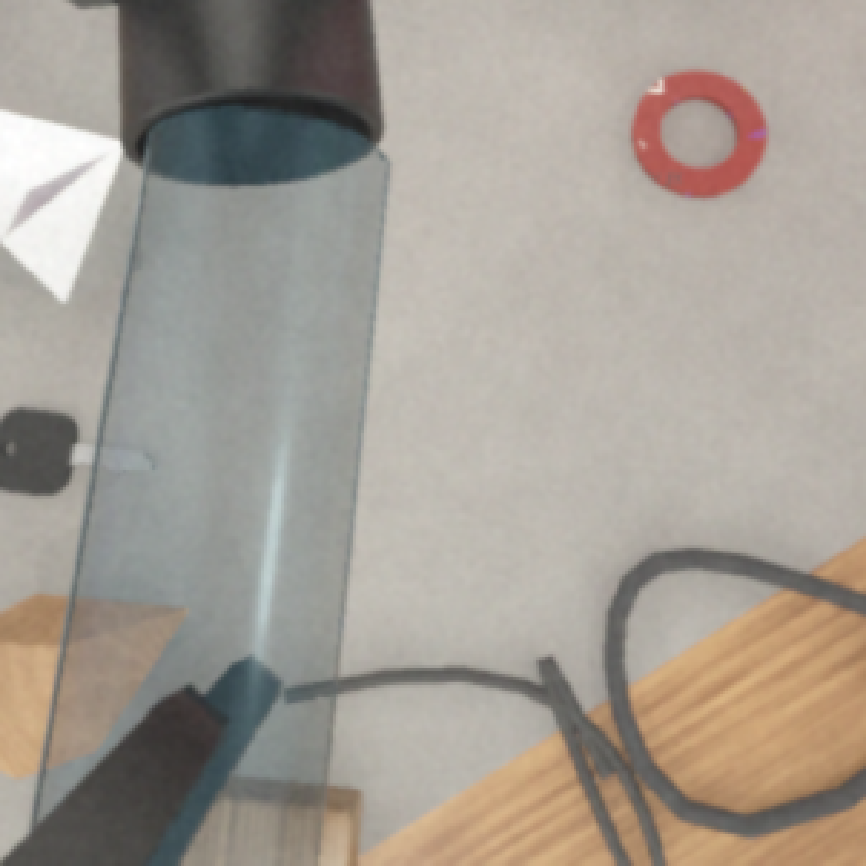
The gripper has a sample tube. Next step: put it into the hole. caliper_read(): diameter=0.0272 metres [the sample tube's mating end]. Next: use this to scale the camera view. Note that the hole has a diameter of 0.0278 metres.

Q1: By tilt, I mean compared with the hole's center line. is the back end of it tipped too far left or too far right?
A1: left

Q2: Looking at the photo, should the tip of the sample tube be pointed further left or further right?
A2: It should be pointed further left.

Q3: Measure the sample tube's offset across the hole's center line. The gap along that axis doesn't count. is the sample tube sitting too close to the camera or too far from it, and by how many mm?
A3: too close to the camera, 5.4 mm

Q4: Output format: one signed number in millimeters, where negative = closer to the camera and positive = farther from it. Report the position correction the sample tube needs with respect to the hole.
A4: 5.4

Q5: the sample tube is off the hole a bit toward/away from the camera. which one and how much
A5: toward, 5.4 mm

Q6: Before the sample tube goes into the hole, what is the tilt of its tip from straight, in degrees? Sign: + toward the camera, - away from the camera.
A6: +2°

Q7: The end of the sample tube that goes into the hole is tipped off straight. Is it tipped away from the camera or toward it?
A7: toward

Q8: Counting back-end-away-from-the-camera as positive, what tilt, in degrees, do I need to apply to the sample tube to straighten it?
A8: -2 degrees

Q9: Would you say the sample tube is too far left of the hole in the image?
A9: No
